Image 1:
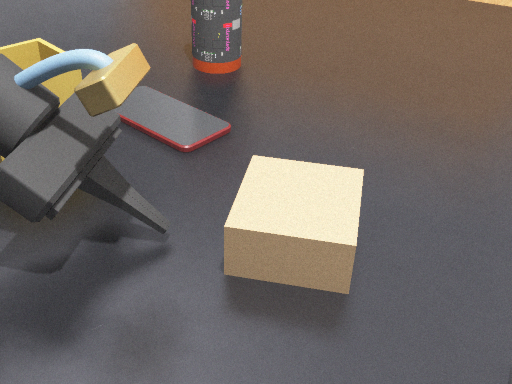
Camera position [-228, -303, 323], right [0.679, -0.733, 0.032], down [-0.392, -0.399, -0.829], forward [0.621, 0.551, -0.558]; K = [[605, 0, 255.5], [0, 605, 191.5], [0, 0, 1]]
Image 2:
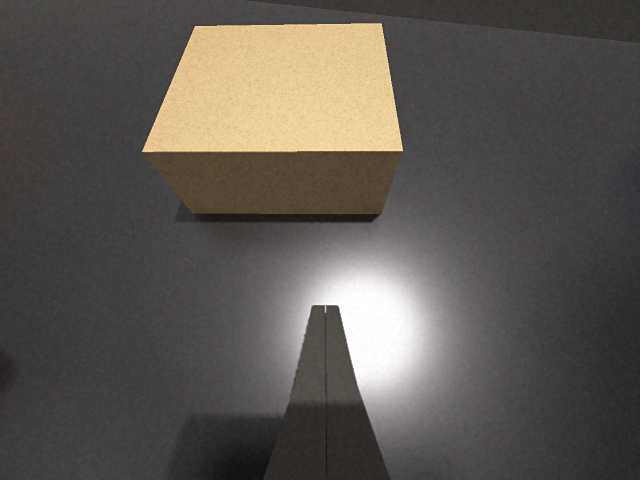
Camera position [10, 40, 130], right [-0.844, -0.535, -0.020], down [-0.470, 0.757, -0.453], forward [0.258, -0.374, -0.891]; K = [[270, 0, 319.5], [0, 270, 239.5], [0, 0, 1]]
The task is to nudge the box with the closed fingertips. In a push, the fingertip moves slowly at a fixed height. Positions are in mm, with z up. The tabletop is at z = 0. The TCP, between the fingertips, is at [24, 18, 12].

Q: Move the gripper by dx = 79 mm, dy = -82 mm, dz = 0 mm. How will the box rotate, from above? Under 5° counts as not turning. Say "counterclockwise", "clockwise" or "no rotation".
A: no rotation

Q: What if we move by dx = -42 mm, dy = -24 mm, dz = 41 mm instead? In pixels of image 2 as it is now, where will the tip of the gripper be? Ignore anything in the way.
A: [491, 285]

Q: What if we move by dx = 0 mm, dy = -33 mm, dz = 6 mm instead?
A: [362, 246]

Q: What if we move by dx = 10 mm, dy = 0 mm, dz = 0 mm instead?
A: [307, 297]

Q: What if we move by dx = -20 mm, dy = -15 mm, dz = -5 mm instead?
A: [380, 307]
